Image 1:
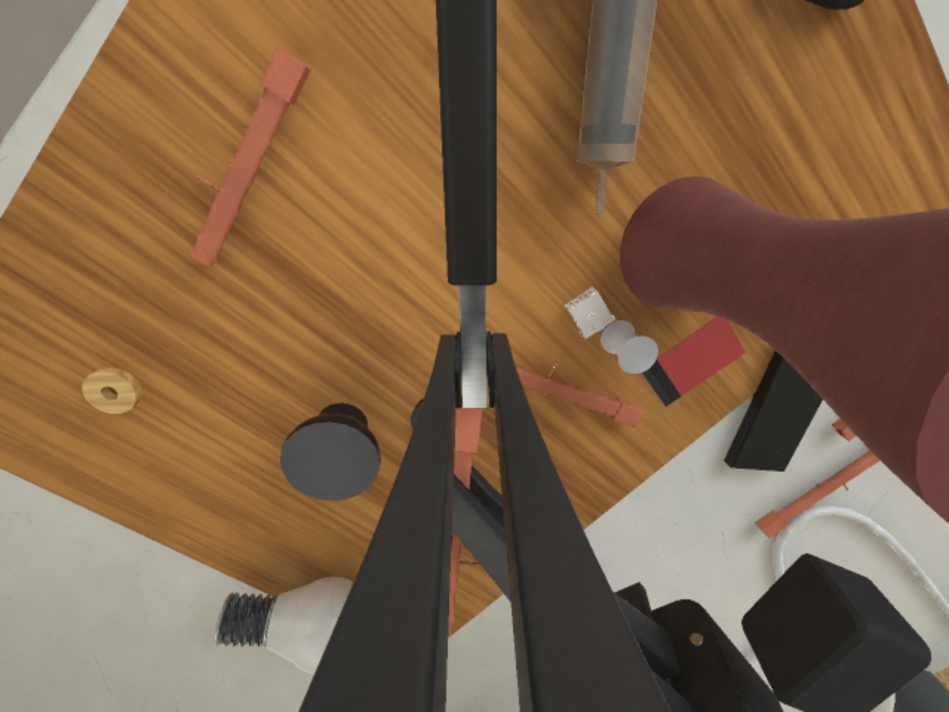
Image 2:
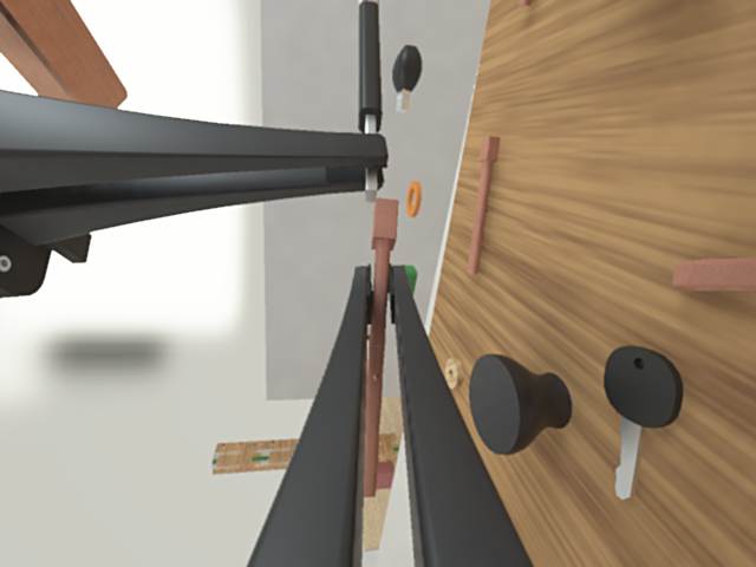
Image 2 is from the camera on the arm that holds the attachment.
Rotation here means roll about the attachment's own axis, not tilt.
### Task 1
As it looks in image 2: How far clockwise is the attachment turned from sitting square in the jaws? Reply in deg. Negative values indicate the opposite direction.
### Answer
4.9
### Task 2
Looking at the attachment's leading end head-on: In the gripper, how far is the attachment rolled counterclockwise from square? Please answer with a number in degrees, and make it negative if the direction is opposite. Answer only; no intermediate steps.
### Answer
4.9
